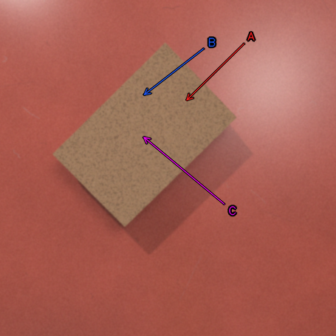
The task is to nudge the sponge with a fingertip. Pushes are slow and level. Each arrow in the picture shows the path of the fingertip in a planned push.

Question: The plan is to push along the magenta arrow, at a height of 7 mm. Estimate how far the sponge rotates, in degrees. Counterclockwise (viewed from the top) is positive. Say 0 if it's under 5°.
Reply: 0
